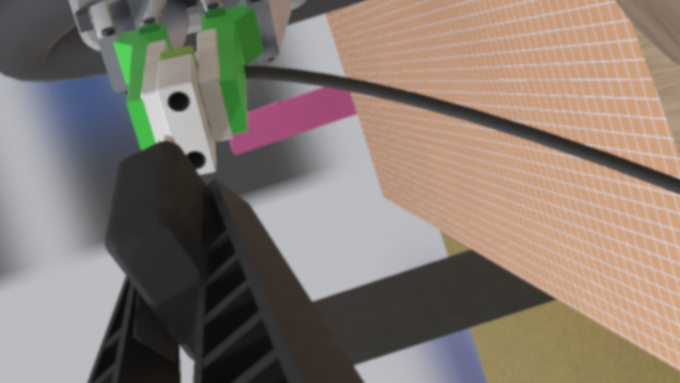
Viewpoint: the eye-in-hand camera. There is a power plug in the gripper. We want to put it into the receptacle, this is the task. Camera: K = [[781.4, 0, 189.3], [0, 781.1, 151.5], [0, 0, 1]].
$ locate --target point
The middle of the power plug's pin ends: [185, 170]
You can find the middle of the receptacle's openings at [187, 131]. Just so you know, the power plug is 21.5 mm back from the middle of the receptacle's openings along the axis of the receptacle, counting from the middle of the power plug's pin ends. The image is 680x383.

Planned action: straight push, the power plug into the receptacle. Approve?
No. Twist the power plug 16 degrees clockwise, as seen from its back end. Then slide it straight in.
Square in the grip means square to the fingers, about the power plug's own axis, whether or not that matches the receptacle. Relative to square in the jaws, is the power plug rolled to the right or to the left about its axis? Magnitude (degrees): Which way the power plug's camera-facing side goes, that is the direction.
right, 20 degrees
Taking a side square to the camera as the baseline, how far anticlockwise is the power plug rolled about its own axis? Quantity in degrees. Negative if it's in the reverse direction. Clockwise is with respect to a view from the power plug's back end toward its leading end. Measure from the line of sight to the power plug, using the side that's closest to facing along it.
30
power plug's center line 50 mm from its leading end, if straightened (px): [183, 299]
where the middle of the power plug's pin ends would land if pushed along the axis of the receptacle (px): [186, 130]
